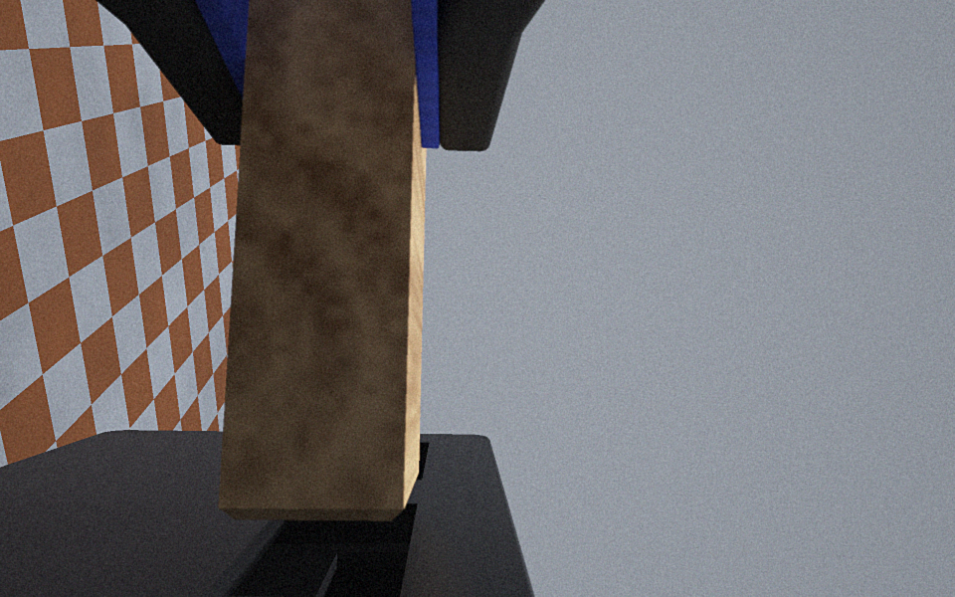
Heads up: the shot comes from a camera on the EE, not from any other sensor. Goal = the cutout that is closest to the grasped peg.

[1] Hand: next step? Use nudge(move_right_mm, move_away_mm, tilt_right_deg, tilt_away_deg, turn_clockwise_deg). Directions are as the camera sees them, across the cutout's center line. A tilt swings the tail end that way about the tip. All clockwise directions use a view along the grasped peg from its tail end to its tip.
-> nudge(-0.5, -1.2, -1, -6, 0)
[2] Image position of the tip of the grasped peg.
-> (337, 497)
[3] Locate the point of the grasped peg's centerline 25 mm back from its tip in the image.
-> (345, 276)
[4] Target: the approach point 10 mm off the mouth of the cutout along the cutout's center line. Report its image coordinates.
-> (333, 448)
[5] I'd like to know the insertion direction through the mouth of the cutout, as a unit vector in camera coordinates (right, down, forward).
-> [-0.02, 1.00, -0.03]
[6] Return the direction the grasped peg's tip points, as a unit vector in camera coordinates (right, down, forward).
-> [-0.01, 0.99, -0.14]
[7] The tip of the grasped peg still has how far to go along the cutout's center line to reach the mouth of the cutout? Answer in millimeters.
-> 4 mm
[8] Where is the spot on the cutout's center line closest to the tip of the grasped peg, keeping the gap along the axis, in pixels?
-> (332, 500)
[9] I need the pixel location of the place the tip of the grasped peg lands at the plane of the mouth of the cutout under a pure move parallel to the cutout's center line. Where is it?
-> (336, 536)
